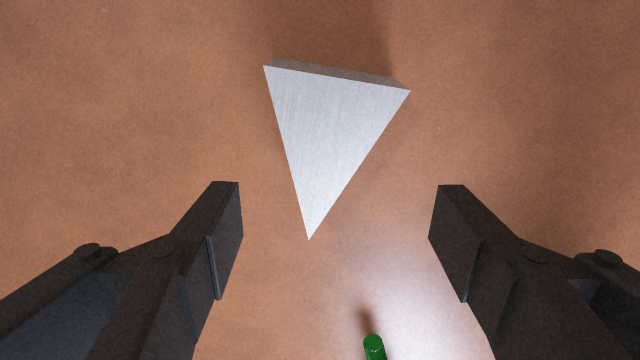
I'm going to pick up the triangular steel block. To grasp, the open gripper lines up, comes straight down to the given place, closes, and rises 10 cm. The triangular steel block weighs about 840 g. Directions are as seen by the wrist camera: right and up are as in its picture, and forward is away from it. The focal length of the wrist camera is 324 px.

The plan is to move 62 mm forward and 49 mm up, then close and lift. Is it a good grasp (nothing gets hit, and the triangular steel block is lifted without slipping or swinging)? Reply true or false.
false

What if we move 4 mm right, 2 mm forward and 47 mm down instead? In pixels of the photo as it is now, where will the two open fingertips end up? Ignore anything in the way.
(254, 349) and (440, 350)

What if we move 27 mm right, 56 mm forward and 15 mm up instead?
(323, 170) and (447, 171)

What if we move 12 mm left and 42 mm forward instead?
(237, 201) and (374, 203)

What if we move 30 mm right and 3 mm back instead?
(332, 210) and (527, 212)

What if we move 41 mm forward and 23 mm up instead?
(263, 151) and (401, 153)

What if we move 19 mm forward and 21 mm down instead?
(253, 258) and (415, 260)

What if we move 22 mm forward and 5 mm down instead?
(254, 217) and (413, 220)

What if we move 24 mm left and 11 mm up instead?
(167, 177) and (359, 180)
